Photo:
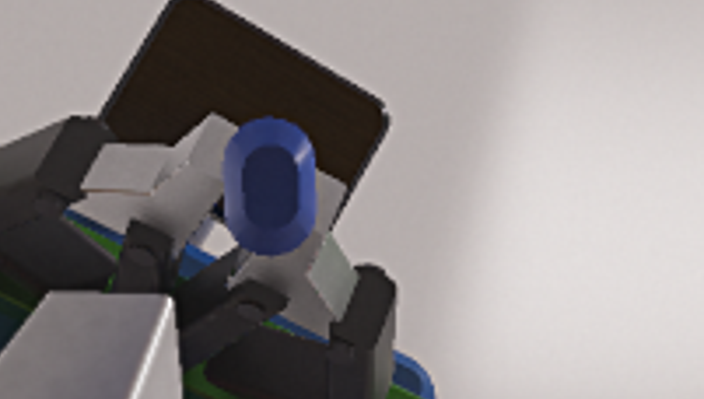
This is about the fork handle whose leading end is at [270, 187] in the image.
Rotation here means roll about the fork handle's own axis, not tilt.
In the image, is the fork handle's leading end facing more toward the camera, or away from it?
toward
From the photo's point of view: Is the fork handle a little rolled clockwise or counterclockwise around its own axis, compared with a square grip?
counterclockwise
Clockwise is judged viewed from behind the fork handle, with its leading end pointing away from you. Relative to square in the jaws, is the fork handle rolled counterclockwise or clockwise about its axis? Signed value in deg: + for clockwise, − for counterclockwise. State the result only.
+31
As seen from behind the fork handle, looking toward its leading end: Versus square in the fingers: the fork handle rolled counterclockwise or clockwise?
clockwise
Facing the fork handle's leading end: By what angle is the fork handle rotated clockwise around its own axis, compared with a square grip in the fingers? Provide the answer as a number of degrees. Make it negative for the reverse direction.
-31
